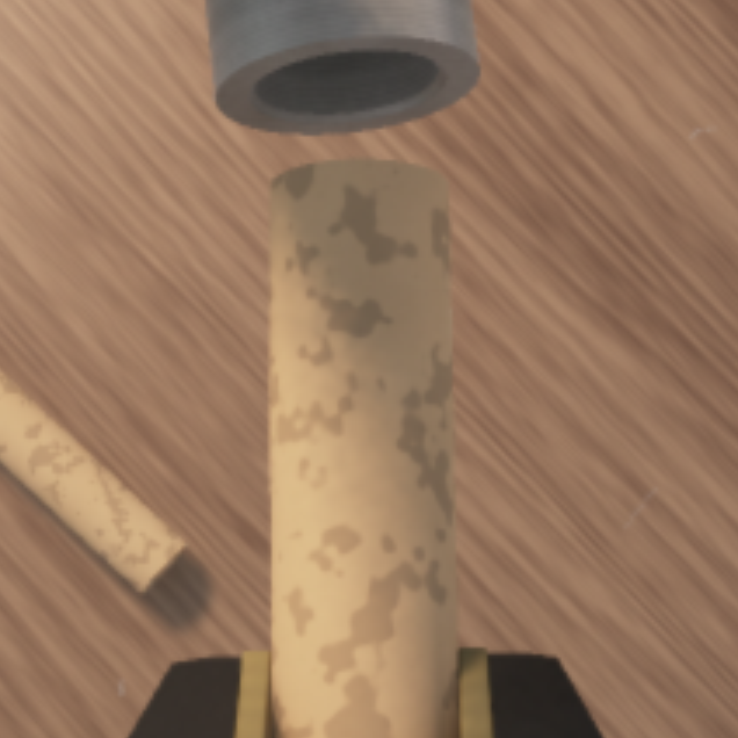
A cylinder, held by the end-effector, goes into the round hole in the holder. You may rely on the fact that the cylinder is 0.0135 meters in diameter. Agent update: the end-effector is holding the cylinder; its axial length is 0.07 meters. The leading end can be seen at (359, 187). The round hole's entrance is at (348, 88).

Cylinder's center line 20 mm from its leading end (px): (362, 449)
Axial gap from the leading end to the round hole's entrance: 7.7 mm
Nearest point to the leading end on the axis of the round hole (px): (359, 186)
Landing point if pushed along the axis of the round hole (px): (347, 89)

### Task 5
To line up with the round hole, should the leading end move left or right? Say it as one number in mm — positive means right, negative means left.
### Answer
0.0

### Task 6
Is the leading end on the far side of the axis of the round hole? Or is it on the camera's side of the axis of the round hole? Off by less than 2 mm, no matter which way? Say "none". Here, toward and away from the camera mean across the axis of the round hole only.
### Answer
none
